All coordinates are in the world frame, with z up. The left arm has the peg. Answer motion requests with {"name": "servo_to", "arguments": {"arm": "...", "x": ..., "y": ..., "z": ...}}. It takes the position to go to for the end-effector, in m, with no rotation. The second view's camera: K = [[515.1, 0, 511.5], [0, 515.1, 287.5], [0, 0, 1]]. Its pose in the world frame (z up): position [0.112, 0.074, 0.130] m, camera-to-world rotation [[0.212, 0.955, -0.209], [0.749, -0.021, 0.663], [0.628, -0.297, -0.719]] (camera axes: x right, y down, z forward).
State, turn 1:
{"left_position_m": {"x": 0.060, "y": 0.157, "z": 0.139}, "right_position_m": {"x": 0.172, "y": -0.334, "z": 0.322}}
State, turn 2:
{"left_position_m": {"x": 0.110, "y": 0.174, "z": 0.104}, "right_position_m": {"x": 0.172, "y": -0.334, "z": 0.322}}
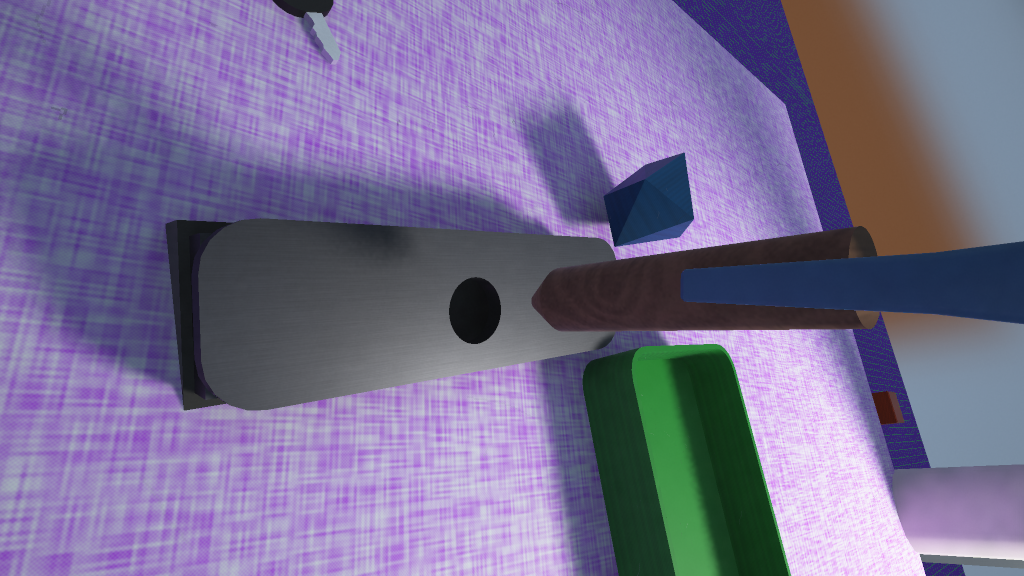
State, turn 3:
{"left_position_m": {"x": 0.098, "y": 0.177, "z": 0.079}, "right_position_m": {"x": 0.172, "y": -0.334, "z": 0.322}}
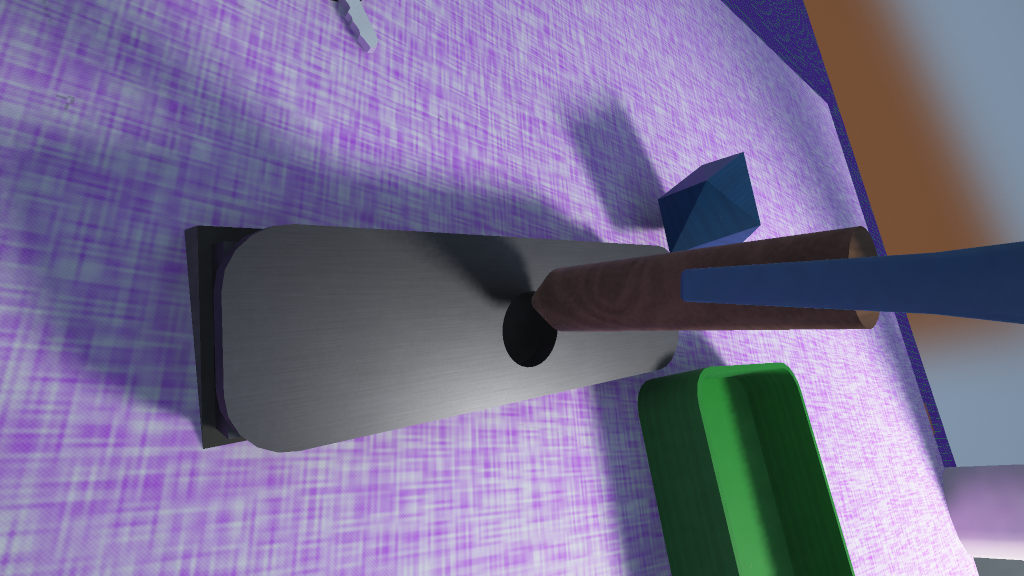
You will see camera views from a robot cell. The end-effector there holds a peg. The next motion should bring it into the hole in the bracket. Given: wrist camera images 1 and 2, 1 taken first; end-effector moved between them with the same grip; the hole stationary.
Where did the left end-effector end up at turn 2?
{"x": 0.110, "y": 0.174, "z": 0.104}
